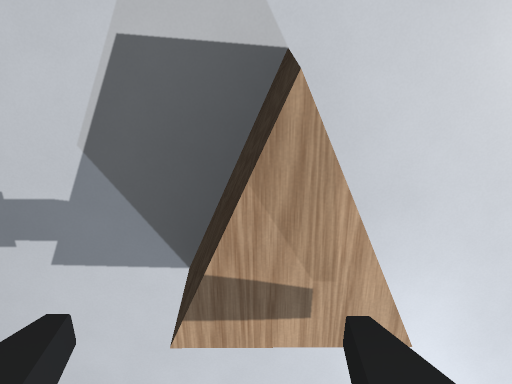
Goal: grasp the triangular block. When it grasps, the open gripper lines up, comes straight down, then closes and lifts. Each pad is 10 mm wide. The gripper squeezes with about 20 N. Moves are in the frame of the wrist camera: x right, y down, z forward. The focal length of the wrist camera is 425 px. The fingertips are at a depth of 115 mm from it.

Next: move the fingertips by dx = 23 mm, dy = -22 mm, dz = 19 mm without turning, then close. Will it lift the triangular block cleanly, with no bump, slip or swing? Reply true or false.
true
